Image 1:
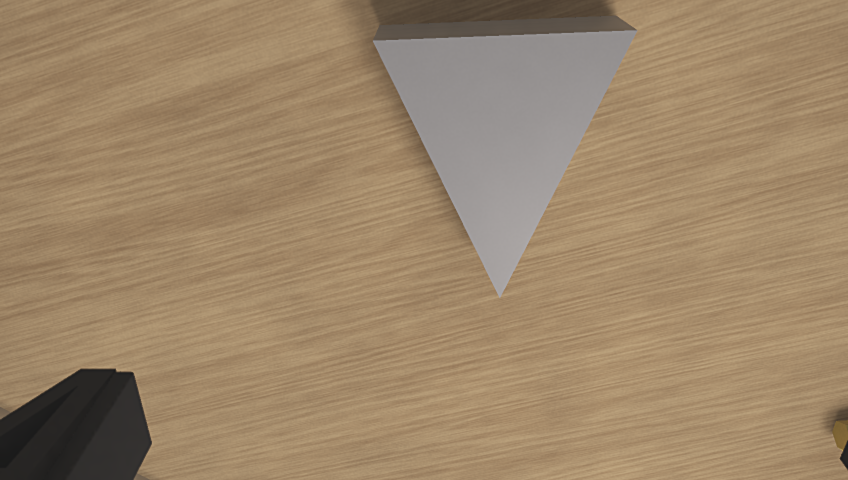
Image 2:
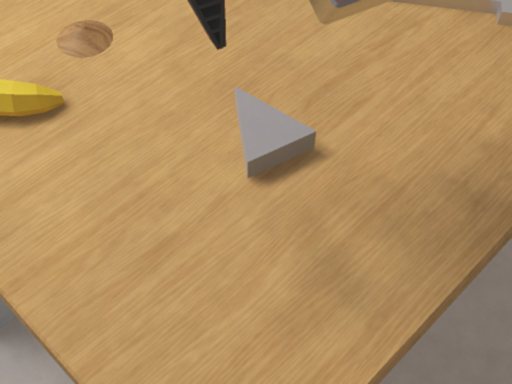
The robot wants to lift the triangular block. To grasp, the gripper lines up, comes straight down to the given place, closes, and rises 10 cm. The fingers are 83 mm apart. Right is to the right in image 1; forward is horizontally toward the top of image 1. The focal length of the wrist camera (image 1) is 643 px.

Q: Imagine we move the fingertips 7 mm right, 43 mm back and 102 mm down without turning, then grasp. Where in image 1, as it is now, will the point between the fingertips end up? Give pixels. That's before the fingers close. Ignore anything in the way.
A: (482, 273)

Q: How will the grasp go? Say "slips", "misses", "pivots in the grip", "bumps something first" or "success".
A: success

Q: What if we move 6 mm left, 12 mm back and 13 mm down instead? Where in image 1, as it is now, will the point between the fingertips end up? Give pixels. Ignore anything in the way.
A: (445, 411)

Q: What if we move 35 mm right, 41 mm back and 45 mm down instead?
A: (635, 409)

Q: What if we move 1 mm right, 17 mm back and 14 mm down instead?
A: (490, 432)

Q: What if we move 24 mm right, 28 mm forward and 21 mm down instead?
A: (685, 126)

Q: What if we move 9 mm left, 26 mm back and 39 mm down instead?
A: (426, 370)

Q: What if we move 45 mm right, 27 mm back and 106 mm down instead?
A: (623, 218)
